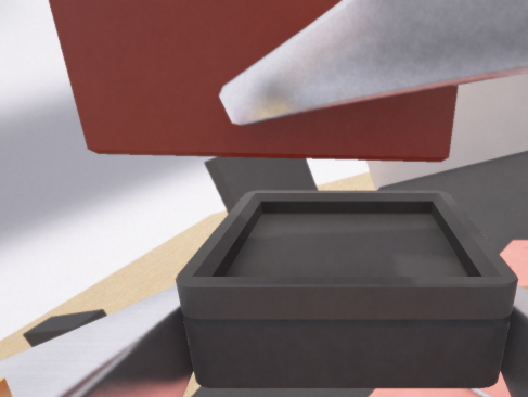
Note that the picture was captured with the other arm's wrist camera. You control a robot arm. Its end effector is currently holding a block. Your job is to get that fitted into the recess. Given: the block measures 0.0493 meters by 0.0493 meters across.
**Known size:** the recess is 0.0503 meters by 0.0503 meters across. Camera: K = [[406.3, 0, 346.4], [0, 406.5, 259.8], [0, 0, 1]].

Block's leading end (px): [293, 130]
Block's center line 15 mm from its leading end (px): [290, 41]
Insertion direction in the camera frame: [0.00, 0.91, 0.42]
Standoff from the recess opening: 22.4 mm
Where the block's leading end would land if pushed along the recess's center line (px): [299, 239]

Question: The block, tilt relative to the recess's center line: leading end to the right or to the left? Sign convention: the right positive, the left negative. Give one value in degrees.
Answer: -1

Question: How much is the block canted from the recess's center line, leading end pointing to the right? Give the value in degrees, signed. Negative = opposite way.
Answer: -1

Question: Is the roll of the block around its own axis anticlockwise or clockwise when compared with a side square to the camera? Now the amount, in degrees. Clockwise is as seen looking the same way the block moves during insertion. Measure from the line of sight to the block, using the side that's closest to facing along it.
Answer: 9° clockwise

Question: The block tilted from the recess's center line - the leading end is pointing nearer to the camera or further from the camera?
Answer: Further

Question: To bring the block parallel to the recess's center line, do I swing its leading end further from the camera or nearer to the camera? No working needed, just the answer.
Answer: Nearer

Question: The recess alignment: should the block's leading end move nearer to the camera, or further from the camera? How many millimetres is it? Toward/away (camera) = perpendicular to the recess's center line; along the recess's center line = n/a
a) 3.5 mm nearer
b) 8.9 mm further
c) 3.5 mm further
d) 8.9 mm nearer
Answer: b

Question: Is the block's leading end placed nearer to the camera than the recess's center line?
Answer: Yes

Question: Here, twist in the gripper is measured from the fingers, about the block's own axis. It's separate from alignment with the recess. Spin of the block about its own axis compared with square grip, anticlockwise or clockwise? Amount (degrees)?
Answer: 0°

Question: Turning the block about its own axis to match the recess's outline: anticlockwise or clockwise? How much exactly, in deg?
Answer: 2° anticlockwise

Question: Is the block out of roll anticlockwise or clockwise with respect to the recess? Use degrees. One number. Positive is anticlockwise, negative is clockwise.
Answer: -2
